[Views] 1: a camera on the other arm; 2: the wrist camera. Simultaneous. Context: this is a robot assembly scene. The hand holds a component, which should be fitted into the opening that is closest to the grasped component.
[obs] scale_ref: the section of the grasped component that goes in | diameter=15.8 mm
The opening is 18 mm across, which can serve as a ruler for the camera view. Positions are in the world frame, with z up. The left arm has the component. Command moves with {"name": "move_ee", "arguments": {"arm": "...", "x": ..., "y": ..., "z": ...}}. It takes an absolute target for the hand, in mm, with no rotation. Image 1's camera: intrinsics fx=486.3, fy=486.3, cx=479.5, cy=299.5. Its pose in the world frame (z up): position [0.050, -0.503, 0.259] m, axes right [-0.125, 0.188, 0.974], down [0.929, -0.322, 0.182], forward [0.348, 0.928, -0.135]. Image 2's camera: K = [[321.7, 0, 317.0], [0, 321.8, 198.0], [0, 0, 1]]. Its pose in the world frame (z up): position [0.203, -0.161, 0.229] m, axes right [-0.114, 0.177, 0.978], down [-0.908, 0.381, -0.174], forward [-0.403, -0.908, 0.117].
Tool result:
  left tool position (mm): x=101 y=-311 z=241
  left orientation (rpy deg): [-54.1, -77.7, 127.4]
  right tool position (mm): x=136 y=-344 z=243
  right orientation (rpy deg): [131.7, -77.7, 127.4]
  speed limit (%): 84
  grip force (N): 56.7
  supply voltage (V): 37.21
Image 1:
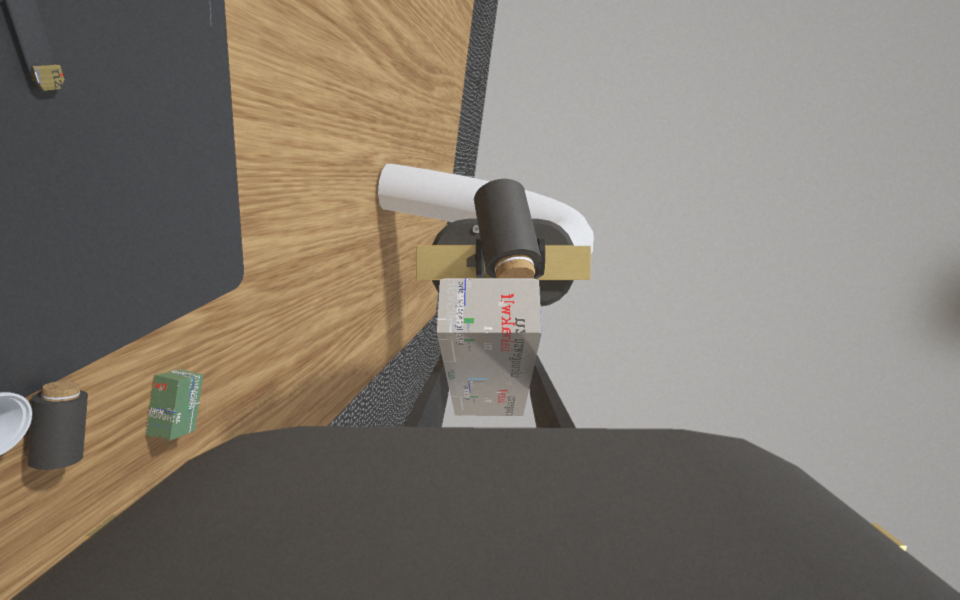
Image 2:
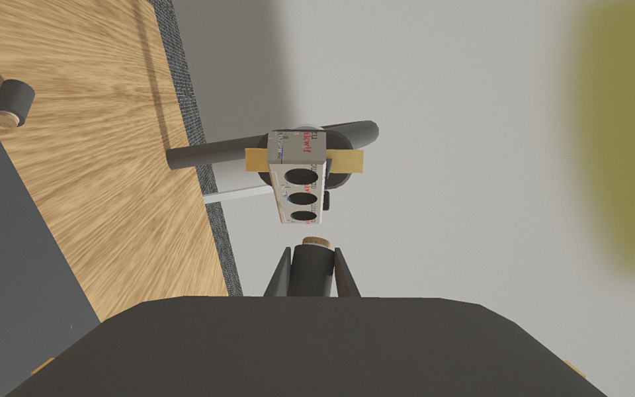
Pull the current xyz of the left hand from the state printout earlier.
x=101 y=-311 z=241
